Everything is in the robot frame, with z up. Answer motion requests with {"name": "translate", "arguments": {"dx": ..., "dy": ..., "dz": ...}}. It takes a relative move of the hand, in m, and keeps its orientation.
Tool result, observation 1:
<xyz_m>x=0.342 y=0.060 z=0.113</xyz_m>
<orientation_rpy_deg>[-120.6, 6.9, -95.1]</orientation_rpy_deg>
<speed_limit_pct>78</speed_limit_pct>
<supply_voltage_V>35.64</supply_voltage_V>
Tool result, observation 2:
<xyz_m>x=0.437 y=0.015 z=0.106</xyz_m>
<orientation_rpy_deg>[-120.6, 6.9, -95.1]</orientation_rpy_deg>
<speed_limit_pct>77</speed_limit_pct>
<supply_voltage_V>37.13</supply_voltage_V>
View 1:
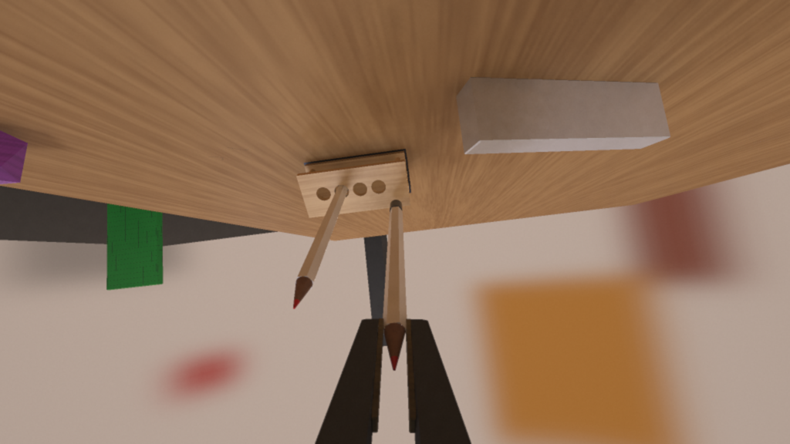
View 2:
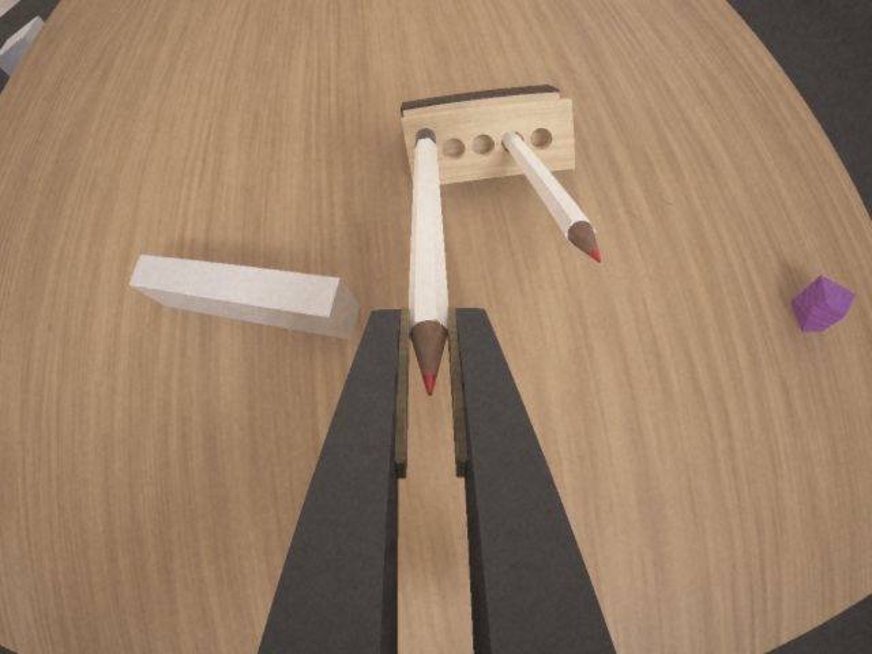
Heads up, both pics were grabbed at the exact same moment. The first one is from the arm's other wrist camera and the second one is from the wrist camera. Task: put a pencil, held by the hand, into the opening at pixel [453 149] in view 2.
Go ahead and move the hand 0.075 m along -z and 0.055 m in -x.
{"name": "translate", "arguments": {"dx": -0.055, "dy": 0.000, "dz": -0.075}}
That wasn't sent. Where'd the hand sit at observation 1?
x=0.342 y=0.060 z=0.113
